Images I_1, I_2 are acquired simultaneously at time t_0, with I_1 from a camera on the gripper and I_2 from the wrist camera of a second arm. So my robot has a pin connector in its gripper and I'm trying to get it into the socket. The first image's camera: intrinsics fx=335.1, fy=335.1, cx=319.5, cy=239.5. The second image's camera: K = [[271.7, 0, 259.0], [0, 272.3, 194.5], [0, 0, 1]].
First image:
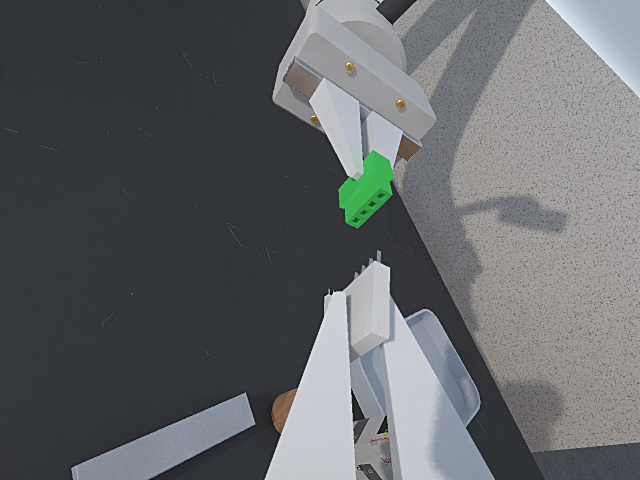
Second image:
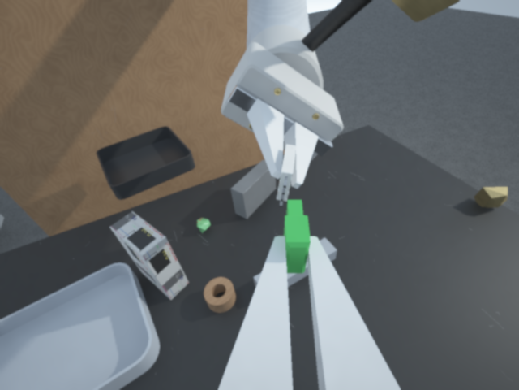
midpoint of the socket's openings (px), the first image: (368,209)
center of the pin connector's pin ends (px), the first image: (366,263)
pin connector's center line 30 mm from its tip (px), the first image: (361,335)
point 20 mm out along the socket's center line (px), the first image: (373,247)
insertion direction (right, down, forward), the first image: [0.00, -0.73, 0.69]
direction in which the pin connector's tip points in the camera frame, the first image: [0.15, -0.70, 0.70]
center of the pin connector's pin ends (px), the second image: (282,196)
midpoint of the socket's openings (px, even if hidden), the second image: (293,214)
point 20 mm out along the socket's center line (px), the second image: (290,184)
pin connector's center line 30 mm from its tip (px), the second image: (287,163)
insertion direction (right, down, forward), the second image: [-0.03, 0.74, -0.67]
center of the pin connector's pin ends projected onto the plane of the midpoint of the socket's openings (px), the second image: (283,226)
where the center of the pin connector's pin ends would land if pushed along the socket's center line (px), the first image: (361,227)
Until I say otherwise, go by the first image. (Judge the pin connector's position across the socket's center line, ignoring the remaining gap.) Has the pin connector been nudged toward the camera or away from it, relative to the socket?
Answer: Away from it
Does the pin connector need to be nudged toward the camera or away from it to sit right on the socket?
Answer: Toward it
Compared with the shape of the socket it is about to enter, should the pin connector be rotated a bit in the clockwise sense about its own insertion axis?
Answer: Yes
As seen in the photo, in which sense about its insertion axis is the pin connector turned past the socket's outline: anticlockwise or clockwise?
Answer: anticlockwise
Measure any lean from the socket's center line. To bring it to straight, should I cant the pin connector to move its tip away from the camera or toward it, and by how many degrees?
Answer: Tip toward the camera, 3.0°
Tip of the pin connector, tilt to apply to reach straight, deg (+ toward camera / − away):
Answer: 3.0°
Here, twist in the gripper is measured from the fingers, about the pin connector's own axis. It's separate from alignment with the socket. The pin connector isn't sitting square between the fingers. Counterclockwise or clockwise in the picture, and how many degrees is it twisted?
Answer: Clockwise, 28.5°
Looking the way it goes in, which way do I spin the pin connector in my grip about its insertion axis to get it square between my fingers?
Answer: Counterclockwise
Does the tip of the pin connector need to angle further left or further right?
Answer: Further left
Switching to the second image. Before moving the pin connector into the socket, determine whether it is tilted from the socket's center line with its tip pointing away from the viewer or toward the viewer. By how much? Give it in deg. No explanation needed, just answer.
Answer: toward, 4.4°
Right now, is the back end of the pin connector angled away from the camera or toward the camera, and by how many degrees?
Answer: Away from the camera, 4.4 degrees
